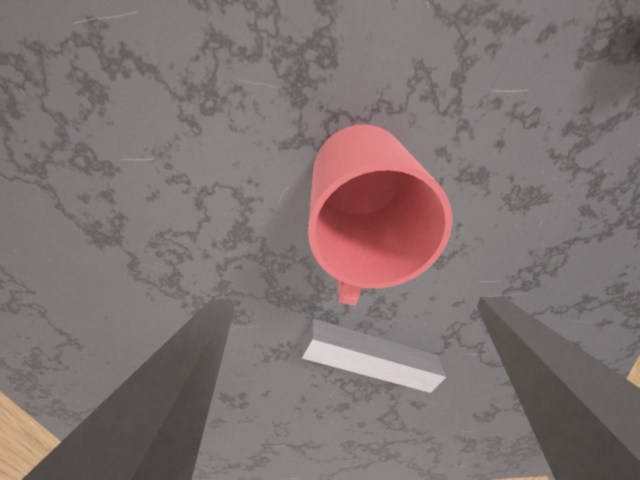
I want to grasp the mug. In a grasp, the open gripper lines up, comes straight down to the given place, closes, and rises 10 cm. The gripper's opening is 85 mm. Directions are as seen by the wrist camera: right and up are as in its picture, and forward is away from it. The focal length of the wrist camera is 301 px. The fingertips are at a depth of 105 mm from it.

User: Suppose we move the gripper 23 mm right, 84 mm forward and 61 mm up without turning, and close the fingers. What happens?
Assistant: It's held firmly, and lifts cleanly.

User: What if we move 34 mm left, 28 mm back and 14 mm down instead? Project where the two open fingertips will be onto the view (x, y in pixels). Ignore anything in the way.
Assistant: (69, 383) and (403, 381)

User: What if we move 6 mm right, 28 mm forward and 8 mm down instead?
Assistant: (265, 308) and (458, 306)

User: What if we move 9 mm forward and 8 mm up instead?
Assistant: (239, 278) and (465, 275)

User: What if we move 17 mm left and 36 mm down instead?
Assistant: (183, 406) and (428, 404)

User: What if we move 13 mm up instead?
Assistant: (233, 268) and (478, 264)

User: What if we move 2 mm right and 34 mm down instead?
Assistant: (238, 401) and (483, 399)

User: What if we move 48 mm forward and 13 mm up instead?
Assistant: (260, 258) and (428, 255)
